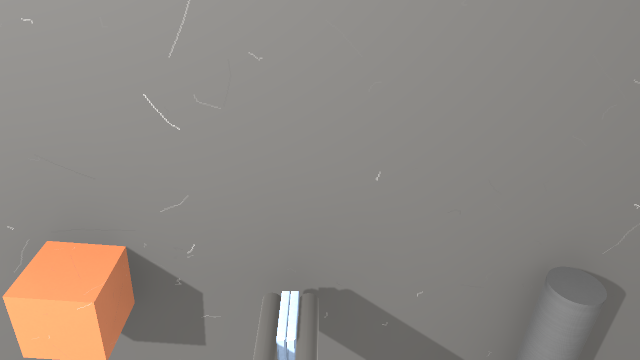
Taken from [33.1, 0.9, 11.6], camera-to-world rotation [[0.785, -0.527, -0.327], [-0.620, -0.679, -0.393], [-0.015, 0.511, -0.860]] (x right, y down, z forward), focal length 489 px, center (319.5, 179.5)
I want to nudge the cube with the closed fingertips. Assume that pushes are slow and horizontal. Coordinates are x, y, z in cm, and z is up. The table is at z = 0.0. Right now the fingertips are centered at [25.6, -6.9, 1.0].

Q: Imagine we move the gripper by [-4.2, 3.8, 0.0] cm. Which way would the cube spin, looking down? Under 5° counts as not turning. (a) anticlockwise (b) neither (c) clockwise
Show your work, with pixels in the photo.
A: The push goes from [291, 309] to [100, 297].
In the photo, it goes mostly left.
The center of mass is at [76, 300]. Projected to the push's height, it's at [78, 296].
The push's line passes through the center of mass.
Pushing left, through the center of mass, slides it with almost no turn.
Answer: b
